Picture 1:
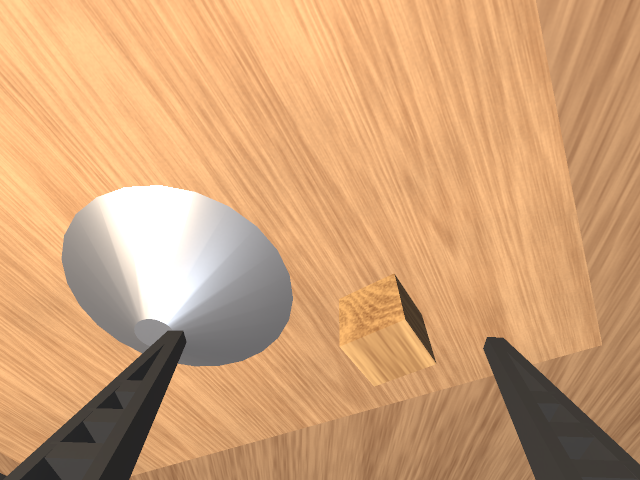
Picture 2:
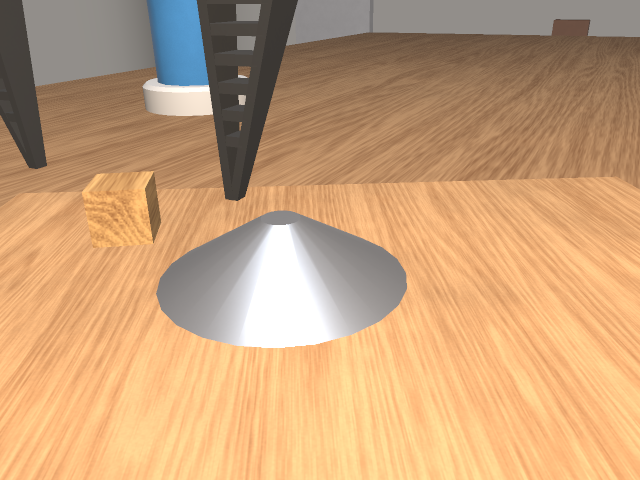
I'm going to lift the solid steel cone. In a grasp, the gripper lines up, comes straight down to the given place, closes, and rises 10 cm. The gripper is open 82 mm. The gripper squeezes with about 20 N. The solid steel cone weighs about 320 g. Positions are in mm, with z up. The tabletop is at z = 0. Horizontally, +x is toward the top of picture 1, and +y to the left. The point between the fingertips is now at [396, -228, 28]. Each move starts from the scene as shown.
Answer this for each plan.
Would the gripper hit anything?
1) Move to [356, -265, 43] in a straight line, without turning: No
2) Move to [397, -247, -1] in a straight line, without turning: Yes
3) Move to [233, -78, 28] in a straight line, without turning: No
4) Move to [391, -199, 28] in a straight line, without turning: No
